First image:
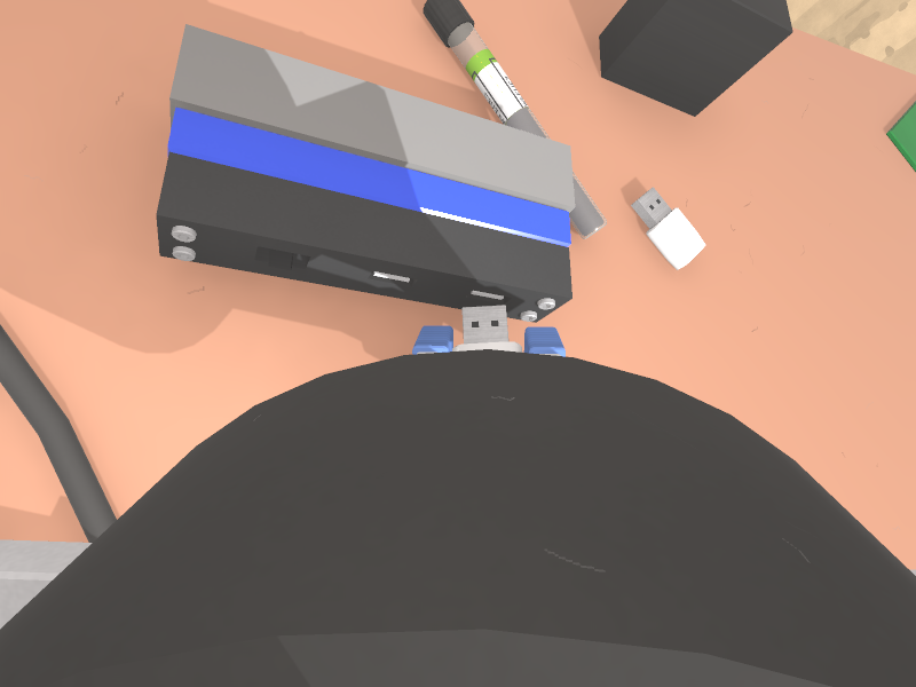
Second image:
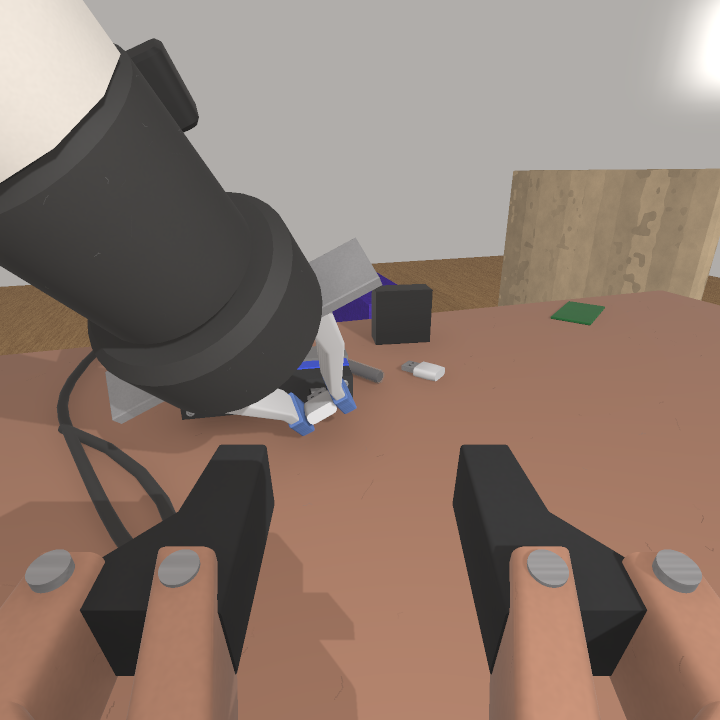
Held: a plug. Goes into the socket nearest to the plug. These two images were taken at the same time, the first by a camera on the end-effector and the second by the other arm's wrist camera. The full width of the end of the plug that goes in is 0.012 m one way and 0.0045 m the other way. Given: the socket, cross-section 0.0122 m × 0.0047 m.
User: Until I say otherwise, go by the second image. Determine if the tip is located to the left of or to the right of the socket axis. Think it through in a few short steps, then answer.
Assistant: Tip at (317, 394), socket at (318, 391)
Gap along the axis ≈ 4.0 mm
Pushed straight in, it lands at (316, 391)
Its miss has a component of 2.5 px to the left
Scale that way ≈ 1.6 px/mm
Offset = 2.5 / 1.6 = 1.6 mm
So: left
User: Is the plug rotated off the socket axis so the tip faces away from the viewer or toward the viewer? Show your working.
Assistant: If it were straight, the plug would be seen about 28° from end-on
It's seen about 20° from end-on
Its tail end leans 28 - 20 = 8° toward the viewer, so its tip points away from the viewer
So: away
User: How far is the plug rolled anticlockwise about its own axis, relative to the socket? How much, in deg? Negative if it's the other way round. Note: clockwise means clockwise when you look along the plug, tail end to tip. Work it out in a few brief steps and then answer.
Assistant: Across its tip, its midline runs from (308, 399) to (325, 389)
Matched to the socket, that would run from (307, 395) to (326, 393)
So it's rolled about 26° anticlockwise
So: 26
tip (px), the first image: (483, 309)
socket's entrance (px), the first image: (488, 297)
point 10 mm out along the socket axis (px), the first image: (489, 330)
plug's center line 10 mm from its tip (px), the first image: (486, 342)
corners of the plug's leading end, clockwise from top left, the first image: (461, 306), (505, 304), (505, 312), (462, 315)
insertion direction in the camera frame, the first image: [0.00, -0.94, 0.34]
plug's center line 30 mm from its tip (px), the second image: (321, 412)
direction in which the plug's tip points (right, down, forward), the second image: [-0.19, -0.25, 0.95]
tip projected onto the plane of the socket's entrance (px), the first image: (483, 296)
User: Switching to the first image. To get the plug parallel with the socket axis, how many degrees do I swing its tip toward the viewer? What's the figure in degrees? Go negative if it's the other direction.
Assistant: 7
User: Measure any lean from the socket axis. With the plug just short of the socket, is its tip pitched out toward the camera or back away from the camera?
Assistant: Back away from the camera
